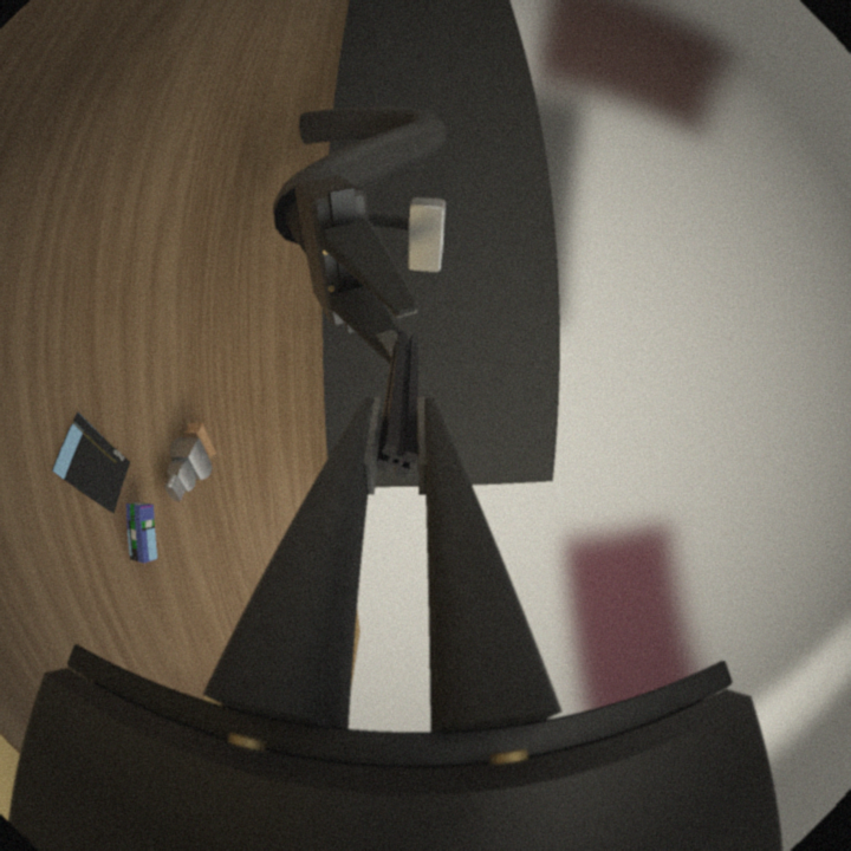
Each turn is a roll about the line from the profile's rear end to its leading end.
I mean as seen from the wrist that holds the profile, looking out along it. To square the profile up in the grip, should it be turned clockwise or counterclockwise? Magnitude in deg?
counterclockwise, 24°
